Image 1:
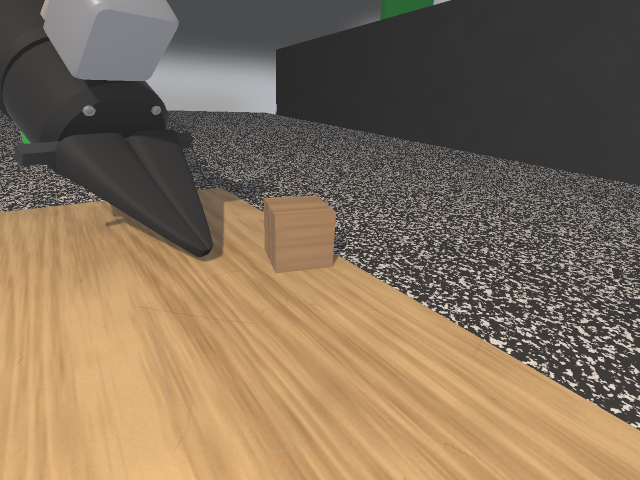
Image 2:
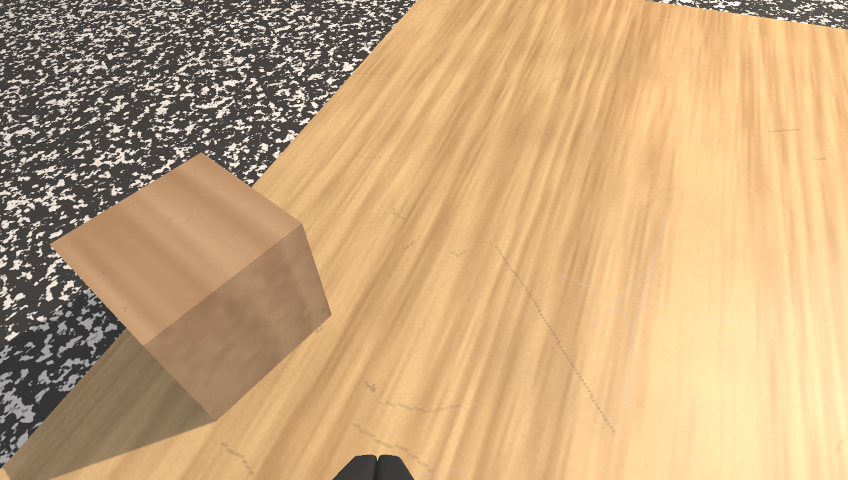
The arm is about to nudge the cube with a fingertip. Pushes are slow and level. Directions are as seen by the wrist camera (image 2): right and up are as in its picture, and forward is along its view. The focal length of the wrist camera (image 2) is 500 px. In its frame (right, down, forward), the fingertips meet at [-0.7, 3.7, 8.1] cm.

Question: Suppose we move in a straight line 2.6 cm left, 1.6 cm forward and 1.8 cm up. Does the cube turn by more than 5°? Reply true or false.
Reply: false

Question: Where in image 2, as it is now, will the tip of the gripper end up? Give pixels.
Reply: [253, 337]
